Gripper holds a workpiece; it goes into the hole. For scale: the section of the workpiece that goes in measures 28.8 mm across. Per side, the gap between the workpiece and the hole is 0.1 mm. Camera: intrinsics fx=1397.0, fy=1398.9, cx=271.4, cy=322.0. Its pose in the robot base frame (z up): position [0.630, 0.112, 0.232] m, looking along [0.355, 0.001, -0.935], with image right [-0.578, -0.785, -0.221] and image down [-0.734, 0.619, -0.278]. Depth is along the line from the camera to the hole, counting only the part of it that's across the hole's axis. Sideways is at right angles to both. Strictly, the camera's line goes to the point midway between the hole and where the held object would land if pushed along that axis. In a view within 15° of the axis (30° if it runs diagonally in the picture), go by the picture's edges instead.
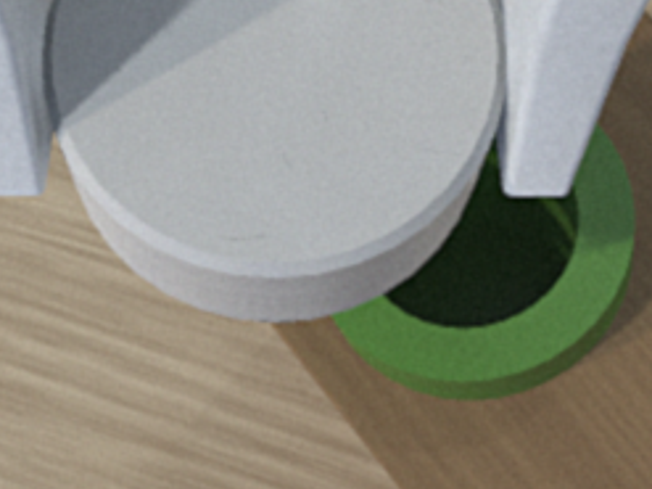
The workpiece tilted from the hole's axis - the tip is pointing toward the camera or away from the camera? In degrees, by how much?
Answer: 7° away

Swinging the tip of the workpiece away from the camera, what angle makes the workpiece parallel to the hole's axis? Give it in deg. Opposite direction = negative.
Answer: -7

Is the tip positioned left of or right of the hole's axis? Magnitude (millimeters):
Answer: 21.6 mm left

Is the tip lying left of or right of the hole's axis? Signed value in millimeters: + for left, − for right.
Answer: 21.6

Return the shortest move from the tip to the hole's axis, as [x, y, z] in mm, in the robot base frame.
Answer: [-7.6, -20.3, 0.0]

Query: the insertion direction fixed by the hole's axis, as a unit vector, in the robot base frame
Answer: [0.00, 0.00, -1.00]

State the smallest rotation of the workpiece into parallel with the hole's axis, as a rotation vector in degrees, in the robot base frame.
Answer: [-9, 9, 0]

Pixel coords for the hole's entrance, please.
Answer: x=465, y=221

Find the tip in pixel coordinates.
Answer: x=274, y=220

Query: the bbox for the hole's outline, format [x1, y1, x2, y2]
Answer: [355, 119, 579, 328]

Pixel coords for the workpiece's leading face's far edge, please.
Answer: x=238, y=128

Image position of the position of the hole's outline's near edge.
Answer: x=510, y=318

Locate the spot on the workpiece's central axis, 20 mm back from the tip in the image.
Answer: x=274, y=160

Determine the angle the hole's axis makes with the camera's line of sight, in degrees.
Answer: 21

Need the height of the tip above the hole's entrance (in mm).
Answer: 21.1

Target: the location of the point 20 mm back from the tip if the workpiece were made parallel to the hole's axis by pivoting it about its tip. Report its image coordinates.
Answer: x=232, y=154

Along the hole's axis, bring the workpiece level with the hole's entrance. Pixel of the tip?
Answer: x=309, y=275
